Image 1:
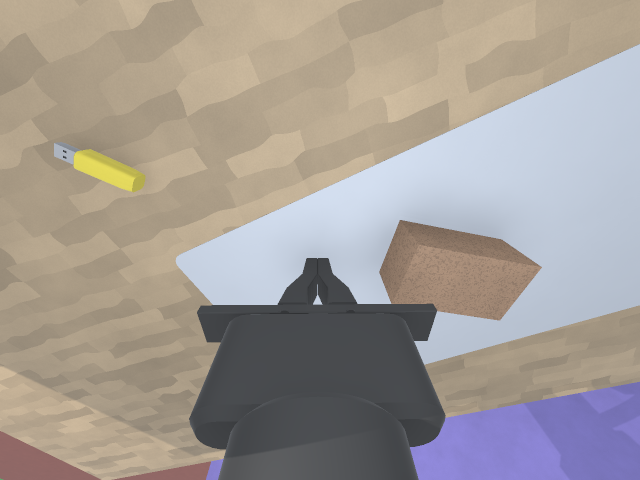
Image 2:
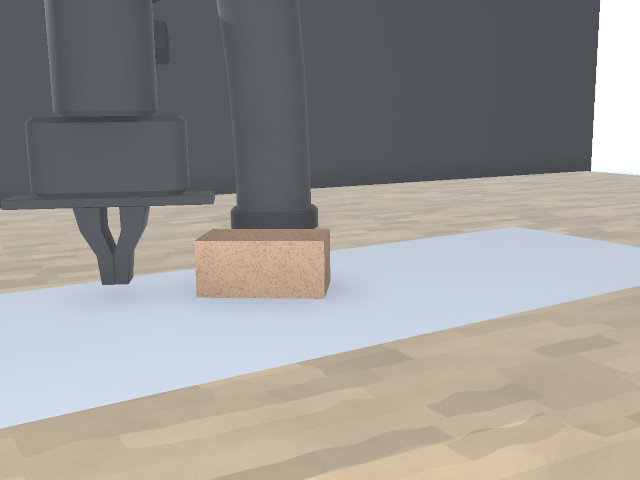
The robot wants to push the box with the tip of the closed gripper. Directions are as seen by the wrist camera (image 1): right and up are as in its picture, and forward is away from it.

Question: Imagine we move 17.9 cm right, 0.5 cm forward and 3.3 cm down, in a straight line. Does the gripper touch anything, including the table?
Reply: Yes.
